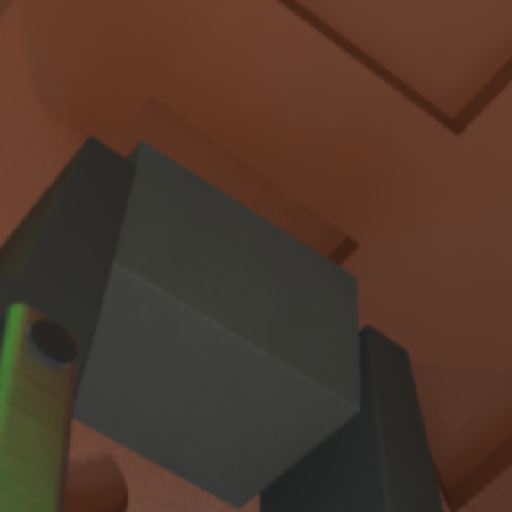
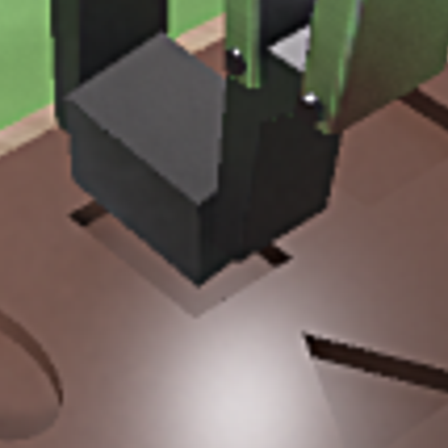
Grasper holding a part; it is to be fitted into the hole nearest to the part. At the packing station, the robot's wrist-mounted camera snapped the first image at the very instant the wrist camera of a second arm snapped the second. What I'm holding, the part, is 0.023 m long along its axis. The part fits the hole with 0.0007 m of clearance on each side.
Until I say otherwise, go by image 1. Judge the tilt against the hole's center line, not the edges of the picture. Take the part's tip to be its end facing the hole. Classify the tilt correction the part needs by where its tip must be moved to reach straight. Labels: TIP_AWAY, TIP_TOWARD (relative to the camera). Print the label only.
TIP_AWAY
